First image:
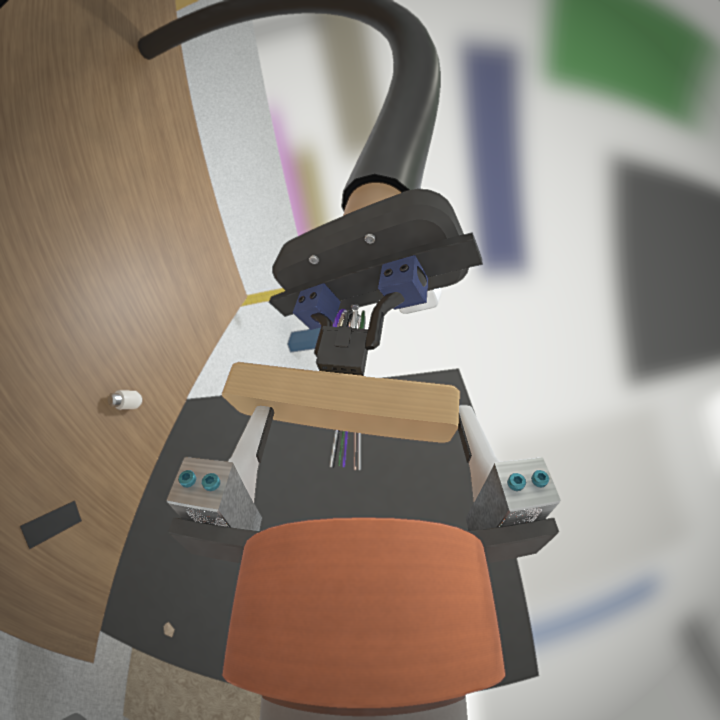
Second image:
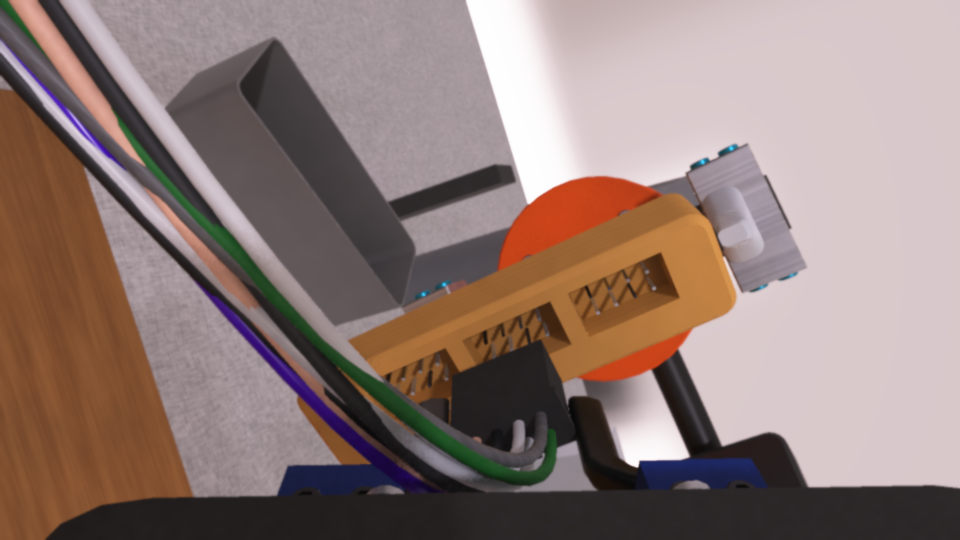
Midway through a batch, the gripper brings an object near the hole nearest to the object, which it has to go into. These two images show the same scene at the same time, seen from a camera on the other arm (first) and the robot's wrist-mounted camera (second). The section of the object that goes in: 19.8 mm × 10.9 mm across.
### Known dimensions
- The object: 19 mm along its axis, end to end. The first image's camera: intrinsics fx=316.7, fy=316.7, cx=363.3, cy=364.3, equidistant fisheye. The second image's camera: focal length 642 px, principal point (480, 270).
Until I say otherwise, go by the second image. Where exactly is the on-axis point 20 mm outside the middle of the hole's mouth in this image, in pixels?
(525, 397)
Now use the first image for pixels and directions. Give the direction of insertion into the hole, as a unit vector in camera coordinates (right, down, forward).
[-0.16, 0.86, -0.48]
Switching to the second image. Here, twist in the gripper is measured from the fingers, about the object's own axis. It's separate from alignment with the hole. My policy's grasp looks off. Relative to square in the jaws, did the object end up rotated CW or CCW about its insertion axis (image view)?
CCW
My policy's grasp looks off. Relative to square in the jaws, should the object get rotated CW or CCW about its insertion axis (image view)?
CW
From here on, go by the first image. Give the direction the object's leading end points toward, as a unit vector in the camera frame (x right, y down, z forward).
[-0.15, 0.87, -0.47]
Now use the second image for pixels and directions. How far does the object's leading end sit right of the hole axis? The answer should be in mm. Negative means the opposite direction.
-3.0
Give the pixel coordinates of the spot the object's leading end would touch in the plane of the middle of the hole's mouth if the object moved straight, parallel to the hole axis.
(505, 361)
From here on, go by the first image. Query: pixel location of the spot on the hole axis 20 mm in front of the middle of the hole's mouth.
(355, 349)
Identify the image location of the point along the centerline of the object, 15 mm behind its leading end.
(345, 342)
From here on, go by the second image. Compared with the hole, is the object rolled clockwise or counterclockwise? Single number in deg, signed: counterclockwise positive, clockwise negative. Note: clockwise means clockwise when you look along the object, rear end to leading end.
-1
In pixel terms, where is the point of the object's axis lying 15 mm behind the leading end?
(511, 422)
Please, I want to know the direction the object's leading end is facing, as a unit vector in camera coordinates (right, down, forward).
[-0.01, -0.41, 0.91]
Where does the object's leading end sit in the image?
(507, 376)
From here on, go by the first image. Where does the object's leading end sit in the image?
(339, 371)
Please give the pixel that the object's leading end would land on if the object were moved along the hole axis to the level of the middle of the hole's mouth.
(337, 384)
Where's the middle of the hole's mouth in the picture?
(347, 388)
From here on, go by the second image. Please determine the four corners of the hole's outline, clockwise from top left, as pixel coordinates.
(461, 340), (550, 301), (571, 344), (485, 381)
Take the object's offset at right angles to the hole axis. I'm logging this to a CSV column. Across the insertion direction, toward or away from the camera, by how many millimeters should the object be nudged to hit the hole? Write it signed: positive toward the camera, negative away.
4.2
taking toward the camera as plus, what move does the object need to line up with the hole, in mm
+4.2 mm
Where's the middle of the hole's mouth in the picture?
(517, 342)
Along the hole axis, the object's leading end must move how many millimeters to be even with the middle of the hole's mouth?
6.2 mm
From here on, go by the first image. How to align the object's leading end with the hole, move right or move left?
right
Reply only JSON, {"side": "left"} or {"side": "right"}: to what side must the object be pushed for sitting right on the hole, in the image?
{"side": "right"}
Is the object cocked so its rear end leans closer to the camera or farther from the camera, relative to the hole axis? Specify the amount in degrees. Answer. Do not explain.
0°
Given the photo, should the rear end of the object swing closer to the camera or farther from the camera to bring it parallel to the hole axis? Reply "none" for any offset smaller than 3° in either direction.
none
